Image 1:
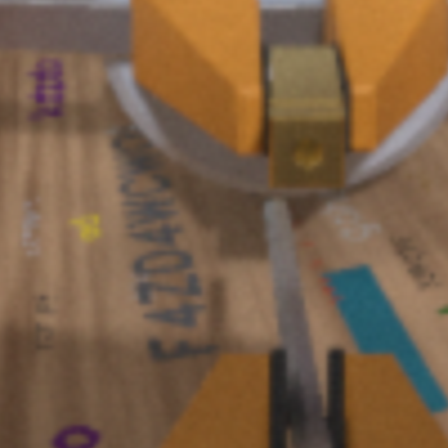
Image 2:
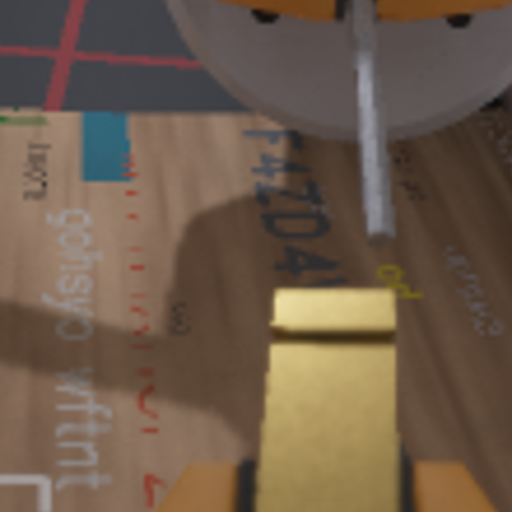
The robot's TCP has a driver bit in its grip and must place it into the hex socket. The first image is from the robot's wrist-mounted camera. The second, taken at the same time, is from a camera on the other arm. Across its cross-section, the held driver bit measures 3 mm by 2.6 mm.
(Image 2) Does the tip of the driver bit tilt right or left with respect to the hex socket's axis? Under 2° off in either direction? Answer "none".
Right
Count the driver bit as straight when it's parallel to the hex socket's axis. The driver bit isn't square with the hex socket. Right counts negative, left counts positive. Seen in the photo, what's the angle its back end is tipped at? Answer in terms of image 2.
3°
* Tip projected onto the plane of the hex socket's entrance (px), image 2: (380, 343)
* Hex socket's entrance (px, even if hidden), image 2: (335, 327)
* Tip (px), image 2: (379, 240)
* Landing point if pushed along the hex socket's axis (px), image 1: (276, 167)
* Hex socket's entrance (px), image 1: (307, 153)
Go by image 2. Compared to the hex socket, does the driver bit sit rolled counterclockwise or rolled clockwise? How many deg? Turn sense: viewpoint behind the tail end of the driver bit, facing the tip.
Can't tell exactly from this view: probably between 4° clockwise and 44° counterclockwise. I'd look again from closer, or from another side.
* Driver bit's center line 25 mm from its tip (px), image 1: (288, 293)
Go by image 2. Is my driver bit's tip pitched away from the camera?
Yes.
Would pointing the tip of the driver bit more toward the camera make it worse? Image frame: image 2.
No
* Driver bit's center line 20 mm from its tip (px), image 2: (369, 105)
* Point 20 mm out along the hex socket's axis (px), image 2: (340, 180)
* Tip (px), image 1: (276, 208)
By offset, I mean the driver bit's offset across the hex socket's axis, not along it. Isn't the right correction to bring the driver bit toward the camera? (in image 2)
Yes
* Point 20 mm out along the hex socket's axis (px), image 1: (311, 216)
